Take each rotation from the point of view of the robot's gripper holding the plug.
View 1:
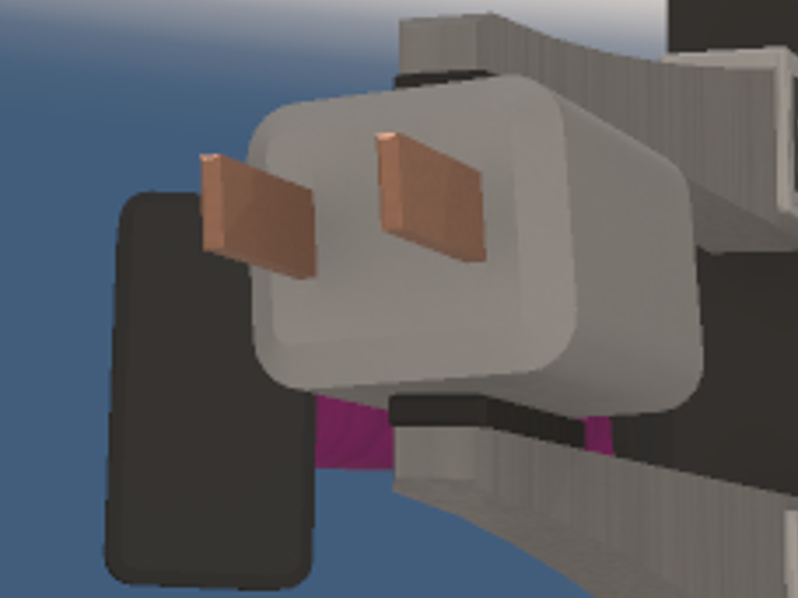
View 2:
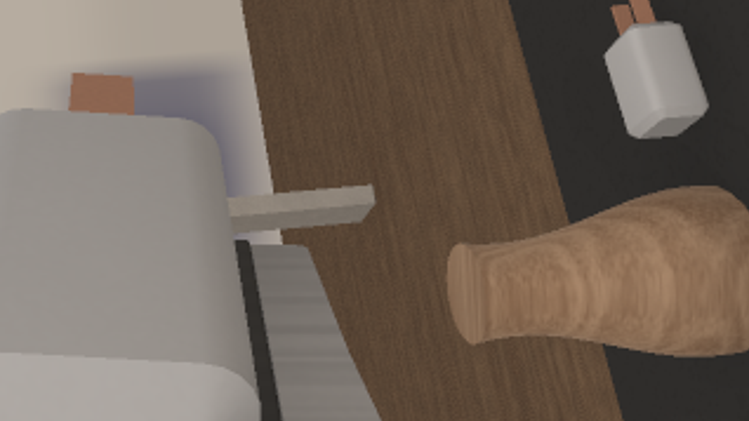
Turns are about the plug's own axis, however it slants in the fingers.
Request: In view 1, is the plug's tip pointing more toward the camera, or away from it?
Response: toward

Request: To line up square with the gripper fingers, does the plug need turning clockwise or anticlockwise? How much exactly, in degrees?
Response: anticlockwise, 4°
